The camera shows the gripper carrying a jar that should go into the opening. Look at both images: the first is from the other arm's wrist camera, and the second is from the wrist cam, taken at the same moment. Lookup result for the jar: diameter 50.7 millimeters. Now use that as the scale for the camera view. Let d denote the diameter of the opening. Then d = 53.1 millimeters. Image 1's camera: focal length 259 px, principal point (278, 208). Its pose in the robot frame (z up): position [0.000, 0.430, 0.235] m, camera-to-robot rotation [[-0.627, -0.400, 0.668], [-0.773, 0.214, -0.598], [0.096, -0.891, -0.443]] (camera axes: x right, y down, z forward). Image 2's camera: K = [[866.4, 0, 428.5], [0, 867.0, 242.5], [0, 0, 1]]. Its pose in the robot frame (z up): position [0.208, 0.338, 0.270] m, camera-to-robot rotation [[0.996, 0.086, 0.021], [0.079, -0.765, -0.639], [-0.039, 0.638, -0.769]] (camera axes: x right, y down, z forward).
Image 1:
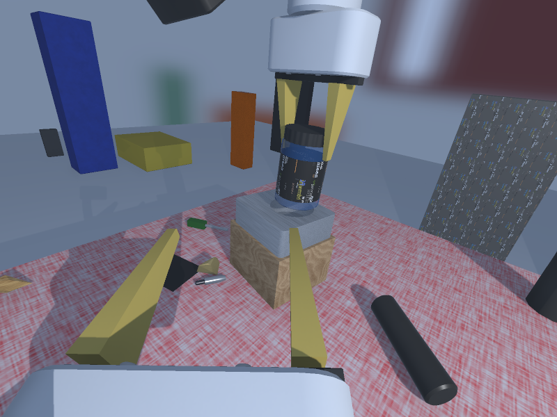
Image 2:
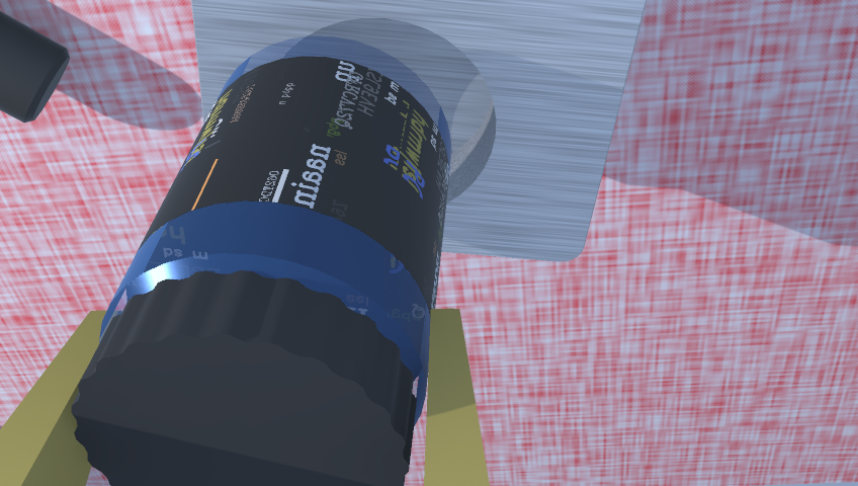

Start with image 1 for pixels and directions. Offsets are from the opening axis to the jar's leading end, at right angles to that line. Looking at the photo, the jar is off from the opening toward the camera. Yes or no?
Yes
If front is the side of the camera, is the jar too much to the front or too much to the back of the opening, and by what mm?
Too much to the front, 8.5 mm.
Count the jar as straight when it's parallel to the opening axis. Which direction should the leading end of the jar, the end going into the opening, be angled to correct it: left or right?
right
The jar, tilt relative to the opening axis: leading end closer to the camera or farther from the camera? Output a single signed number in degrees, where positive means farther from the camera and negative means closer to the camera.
+1
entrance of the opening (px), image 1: (292, 206)
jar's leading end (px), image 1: (296, 200)
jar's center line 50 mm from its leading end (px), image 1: (303, 158)
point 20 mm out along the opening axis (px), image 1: (294, 191)
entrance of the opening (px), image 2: (379, 126)
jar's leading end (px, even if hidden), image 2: (334, 140)
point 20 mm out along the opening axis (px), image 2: (371, 177)
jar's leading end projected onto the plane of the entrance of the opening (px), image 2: (340, 111)
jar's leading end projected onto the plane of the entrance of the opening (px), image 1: (295, 210)
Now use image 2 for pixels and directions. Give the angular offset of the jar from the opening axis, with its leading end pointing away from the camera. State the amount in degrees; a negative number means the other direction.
-1
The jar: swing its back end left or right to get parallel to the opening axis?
right
